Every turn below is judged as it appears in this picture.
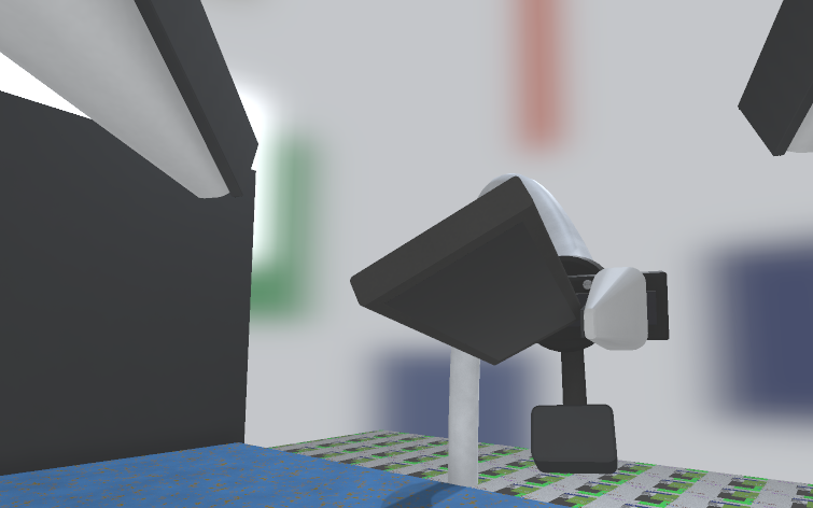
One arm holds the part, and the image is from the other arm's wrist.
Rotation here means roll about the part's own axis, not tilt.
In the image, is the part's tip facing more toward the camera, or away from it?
Toward
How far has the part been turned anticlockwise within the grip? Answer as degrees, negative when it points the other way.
28
